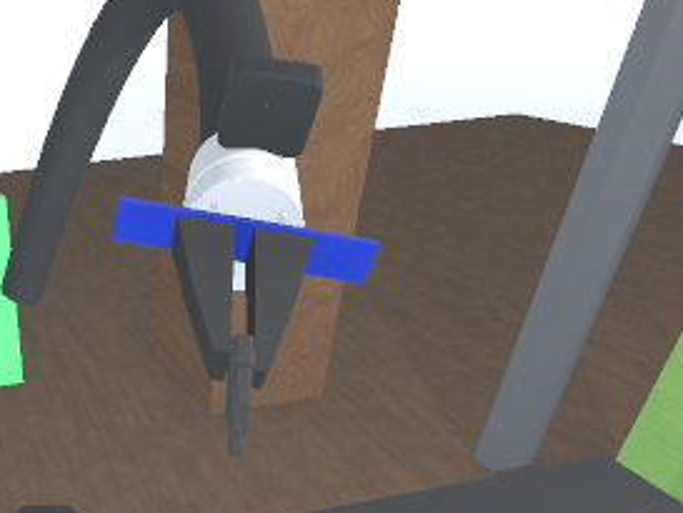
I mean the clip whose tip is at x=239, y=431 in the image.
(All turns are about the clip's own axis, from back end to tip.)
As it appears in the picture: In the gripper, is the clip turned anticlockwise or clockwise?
Anticlockwise
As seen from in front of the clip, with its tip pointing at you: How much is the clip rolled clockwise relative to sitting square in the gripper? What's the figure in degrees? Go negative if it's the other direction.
-9
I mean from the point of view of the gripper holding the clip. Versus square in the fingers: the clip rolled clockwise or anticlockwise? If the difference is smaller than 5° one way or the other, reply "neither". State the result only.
Clockwise
